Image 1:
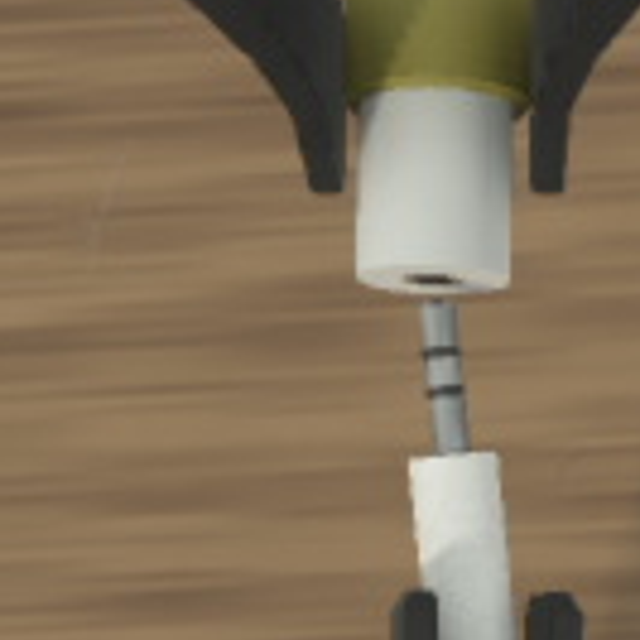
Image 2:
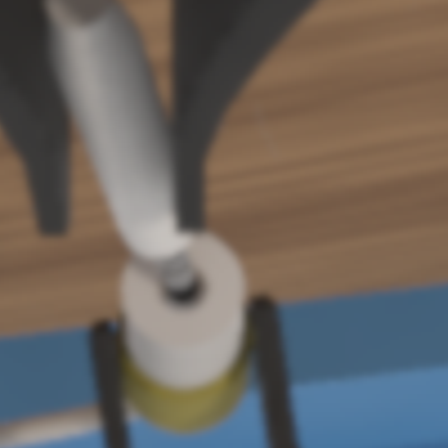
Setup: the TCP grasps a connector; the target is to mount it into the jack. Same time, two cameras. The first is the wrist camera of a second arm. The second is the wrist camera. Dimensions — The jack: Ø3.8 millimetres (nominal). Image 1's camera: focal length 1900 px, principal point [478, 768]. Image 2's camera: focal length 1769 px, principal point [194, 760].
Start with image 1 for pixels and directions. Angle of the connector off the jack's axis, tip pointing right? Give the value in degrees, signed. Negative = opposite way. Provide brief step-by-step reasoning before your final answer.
Tip at [435, 301]
20 mm back along its center line: [459, 521]
If it were straight, that would be at [430, 522]
The difference has a component of 29.0 px right
At about 10.88 px/mm, that's 29.0 / 10.88 = 2.7 mm
Its tail end leans asin(2.7 / 20) = 8° that way, so its tip points left
Final answer: -8
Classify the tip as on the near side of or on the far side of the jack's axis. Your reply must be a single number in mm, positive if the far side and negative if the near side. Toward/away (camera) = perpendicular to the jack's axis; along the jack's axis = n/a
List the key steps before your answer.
Image 1: tip at [435, 301], jack at [432, 279]
Image 2: tip at [179, 276], jack at [182, 288]
Let g be the gap along the axis, d the offset away from image 1's camera, and s the offset to the right in image 1
s ≈ 0.3 mm
In image 1 it looks 1.9 mm out along the axis: 0.98 g + 0.19 d = 1.9
In image 2 it looks 1.2 mm out along the axis: 0.35 g + 0.93 d - 0.08 s = 1.2
Solving: g = 1.8 mm, d = 0.6 mm
Final answer: 0.6
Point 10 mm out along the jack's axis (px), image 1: [430, 391]
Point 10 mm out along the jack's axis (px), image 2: [182, 254]
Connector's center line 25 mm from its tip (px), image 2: [141, 171]
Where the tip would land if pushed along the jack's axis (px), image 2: [179, 282]
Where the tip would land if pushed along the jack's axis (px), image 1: [436, 281]
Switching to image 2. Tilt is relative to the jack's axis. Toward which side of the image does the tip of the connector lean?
Right
